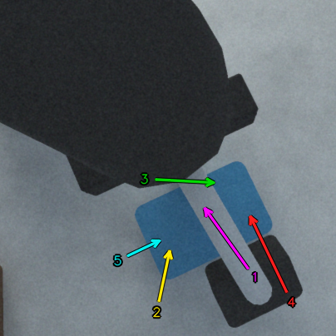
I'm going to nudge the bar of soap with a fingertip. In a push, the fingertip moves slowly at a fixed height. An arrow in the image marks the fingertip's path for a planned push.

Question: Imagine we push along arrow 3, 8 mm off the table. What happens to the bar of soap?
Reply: It slides, and turns clockwise by about 15° (seen from above).
